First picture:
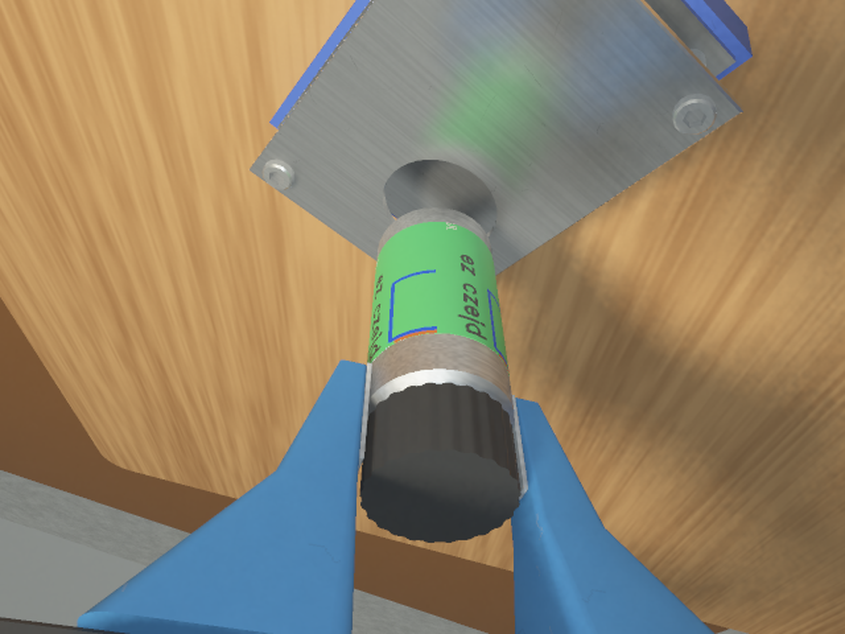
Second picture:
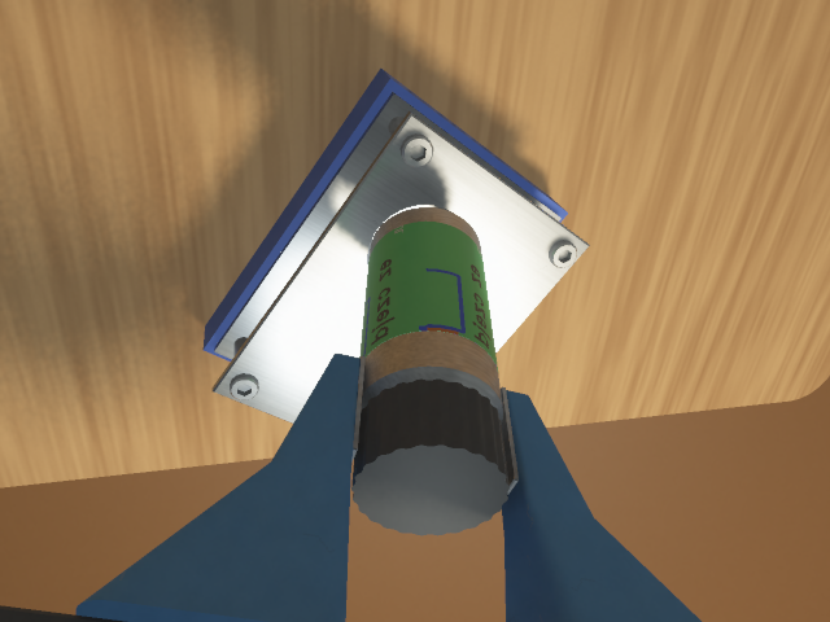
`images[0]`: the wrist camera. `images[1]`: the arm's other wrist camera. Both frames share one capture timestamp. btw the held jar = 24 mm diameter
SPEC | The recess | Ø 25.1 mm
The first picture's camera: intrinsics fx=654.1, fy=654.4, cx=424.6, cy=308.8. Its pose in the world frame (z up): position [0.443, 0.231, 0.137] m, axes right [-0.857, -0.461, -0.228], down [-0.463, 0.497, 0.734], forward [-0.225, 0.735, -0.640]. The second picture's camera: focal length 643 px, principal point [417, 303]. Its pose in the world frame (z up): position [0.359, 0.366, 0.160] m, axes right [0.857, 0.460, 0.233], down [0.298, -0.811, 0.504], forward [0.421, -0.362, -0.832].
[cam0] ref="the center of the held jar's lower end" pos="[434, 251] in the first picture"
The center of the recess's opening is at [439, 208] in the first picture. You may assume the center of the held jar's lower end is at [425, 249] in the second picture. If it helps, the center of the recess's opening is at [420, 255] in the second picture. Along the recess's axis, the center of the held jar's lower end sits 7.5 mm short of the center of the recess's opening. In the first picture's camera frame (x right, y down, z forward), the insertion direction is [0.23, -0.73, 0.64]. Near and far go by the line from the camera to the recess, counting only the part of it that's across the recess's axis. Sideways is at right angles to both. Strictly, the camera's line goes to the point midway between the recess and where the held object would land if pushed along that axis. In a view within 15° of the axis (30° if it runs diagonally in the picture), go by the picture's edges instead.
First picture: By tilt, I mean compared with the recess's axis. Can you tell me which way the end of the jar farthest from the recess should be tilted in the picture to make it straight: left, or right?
Left
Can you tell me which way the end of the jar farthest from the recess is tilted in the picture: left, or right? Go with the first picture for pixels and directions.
Right
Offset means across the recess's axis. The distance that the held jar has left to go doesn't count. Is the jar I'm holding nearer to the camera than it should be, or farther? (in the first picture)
It's farther than it should be.
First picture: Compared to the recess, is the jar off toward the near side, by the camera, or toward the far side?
Toward the far side, 5.0 mm.
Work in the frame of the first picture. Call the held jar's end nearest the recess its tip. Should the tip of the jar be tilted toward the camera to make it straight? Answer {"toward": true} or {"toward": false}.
{"toward": true}
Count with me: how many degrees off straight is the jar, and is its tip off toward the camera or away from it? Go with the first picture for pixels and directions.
11.8 degrees, away from the camera.
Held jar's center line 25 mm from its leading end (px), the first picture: [436, 329]
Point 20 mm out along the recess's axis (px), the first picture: [416, 274]
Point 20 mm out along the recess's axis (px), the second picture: [443, 298]
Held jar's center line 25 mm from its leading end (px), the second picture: [427, 326]
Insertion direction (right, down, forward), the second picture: [-0.23, -0.50, 0.83]
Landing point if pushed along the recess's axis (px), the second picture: [417, 235]
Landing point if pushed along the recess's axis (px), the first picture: [441, 227]
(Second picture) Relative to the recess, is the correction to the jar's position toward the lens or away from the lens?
Away from the lens
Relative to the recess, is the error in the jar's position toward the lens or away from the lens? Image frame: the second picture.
Toward the lens
